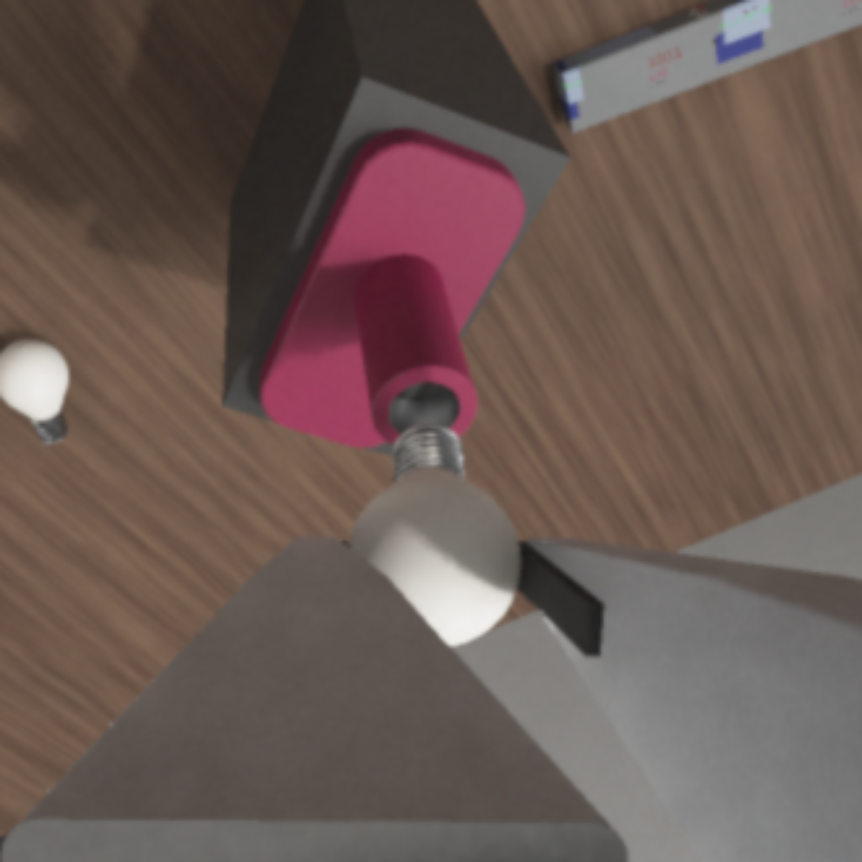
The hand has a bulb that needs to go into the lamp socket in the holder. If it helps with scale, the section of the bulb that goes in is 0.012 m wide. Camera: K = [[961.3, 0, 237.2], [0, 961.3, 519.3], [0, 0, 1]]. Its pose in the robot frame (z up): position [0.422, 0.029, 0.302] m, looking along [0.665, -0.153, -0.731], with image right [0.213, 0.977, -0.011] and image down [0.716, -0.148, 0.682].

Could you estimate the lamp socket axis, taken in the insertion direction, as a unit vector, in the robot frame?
[0.00, 0.00, -1.00]

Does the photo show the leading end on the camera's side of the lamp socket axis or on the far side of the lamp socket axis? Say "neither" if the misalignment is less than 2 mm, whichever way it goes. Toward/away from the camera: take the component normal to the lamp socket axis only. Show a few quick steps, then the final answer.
Leading end at (427, 449), lamp socket at (424, 411)
Gap along the axis ≈ 9.0 mm
Pushed straight in, it lands at (420, 418)
Its miss has a component of 5.9 px away from the camera
Scale that way ≈ 4.38 px/mm
Offset = 5.9 / 4.38 = 1.3 mm
=> neither

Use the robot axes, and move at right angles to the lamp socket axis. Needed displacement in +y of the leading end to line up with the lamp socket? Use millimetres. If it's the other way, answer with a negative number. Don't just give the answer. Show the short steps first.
Move right ≈ 0.9 mm, along [-0.08, 1.00, 0.00]
Move away from the camera ≈ -1.4 mm, along [1.00, 0.08, 0.00]
y: 0.9 × 1.0 + -1.4 × 0.08 = 0.8 mm
=> 0.8

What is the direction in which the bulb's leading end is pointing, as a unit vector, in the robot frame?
[0.02, 0.10, -0.99]

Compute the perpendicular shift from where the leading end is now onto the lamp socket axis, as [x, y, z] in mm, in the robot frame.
[-1.4, 0.8, 0.0]
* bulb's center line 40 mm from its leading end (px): (434, 624)
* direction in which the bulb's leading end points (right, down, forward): [0.12, -0.68, 0.72]
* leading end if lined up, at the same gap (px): (431, 442)
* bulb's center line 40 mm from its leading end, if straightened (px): (464, 624)
